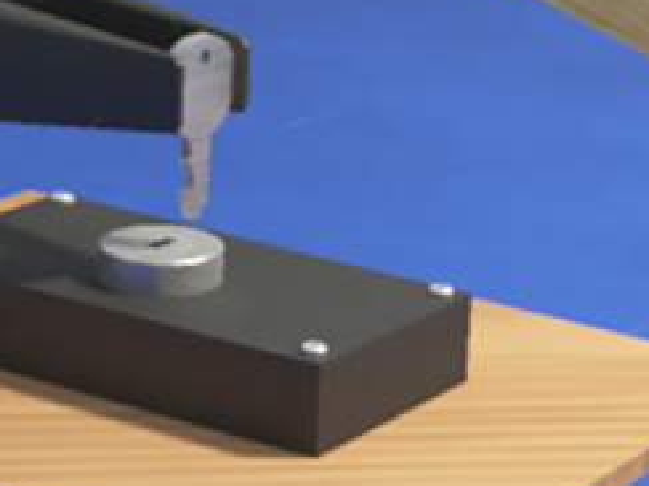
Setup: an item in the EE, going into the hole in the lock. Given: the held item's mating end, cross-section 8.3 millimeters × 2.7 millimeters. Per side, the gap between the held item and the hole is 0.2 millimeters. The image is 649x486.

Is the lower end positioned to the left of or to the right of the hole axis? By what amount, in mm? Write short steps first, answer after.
Lower end at [191, 217], hole at [161, 243]
Gap along the axis ≈ 7.5 mm
Pushed straight in, it lands at [190, 248]
Its miss has a component of 29.3 px to the right
Scale that way ≈ 4.32 px/mm
Offset = 29.3 / 4.32 = 6.8 mm
=> 6.8 mm right

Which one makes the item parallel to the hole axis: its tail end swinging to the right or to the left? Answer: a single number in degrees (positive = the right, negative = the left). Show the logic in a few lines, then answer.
Lower end at [191, 217]
30 mm back along its center line: [197, 92]
If it were straight, that would be at [194, 92]
The difference has a component of 2.8 px to the right
At about 4.4 px/mm, that's 2.8 / 4.4 = 0.6 mm
Its tail end leans asin(0.6 / 30) = 1° that way, so its lower end points to the left
=> -1

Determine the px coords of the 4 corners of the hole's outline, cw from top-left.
[144, 246], [167, 237], [177, 240], [155, 248]

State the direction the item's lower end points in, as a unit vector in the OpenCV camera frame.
[-0.08, 0.95, 0.31]

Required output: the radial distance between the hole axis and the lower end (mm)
7.4
